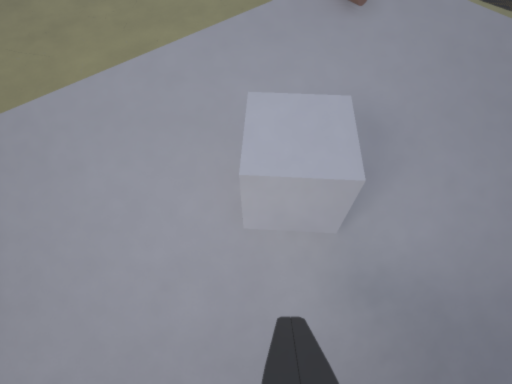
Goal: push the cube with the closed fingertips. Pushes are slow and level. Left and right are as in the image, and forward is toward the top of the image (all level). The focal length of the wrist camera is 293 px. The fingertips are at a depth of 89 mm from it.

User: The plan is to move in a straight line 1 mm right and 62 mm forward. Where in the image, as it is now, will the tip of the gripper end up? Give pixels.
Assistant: (283, 161)

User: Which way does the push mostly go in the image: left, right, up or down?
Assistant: up

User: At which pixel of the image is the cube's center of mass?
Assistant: (294, 165)

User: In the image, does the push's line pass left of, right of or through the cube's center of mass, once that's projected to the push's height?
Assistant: Left of it

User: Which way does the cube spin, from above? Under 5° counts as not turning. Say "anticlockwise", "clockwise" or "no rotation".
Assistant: clockwise

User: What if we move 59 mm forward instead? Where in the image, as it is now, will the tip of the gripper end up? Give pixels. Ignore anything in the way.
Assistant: (280, 168)

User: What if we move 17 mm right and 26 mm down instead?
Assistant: (328, 334)
